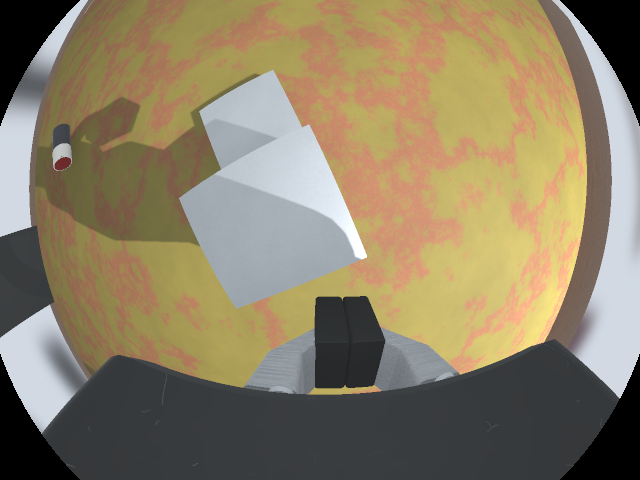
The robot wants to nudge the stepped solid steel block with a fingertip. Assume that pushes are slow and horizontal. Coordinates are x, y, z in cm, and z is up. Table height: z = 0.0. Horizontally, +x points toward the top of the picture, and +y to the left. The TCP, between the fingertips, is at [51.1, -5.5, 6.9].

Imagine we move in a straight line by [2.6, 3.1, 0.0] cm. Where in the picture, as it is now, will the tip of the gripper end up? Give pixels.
[267, 266]

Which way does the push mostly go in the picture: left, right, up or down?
left

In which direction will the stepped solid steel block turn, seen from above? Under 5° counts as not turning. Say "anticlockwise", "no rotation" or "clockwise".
clockwise

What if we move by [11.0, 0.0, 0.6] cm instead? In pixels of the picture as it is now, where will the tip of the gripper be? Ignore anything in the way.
[344, 57]

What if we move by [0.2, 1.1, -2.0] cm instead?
[317, 295]
